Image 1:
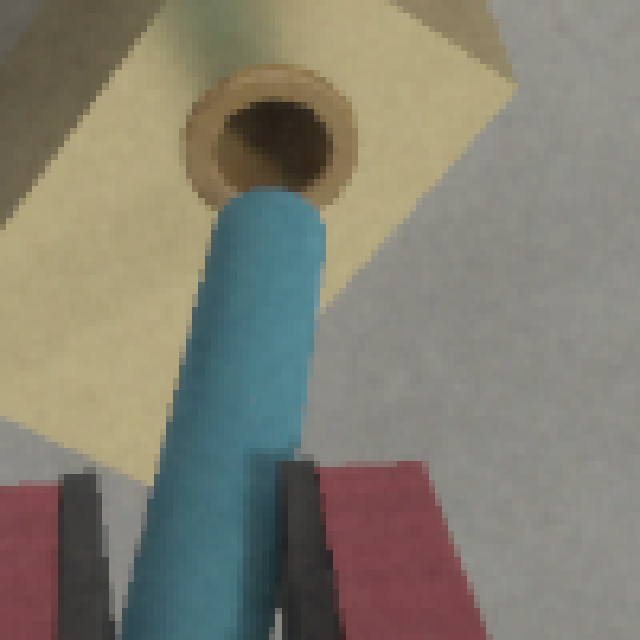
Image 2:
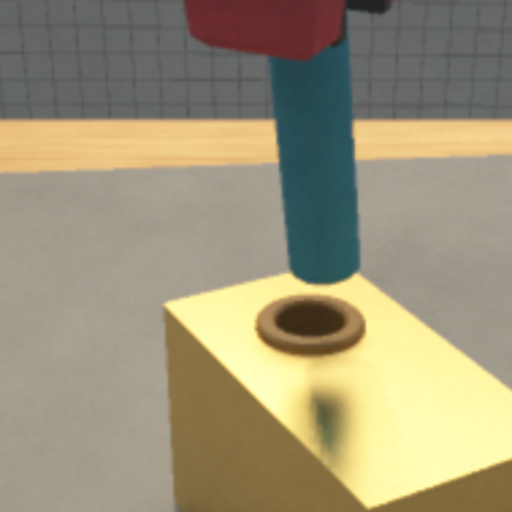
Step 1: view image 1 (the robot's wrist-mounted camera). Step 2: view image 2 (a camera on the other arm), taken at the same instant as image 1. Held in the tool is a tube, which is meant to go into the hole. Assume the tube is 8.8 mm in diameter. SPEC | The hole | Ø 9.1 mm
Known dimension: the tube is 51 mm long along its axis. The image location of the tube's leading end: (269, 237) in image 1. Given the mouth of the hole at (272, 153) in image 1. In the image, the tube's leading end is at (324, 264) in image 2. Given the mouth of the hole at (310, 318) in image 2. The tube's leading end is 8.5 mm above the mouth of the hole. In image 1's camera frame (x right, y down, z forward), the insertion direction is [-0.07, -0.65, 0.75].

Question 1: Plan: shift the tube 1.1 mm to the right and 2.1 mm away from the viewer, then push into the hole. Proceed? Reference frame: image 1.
No. That move goes the wrong way. Tilt the tube's back end 10° to the right, pivoting on its tip. Move the tube 1.1 mm to the right and 2.1 mm toward the viewer. Then slide it straight in.

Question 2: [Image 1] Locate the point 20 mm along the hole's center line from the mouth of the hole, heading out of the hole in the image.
(293, 303)

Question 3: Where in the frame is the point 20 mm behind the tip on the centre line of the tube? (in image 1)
(239, 401)

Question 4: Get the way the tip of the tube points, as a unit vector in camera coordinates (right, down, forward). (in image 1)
[0.11, -0.64, 0.76]

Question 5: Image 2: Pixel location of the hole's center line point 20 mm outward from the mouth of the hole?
(312, 171)

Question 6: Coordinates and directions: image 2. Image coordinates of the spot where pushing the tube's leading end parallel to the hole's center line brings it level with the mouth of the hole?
(323, 324)

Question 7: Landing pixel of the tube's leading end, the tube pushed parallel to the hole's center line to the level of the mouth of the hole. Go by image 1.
(261, 178)

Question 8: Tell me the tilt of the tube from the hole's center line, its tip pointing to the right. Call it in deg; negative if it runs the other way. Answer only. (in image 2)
5

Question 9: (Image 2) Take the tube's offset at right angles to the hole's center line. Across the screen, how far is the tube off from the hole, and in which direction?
1.7 mm to the right
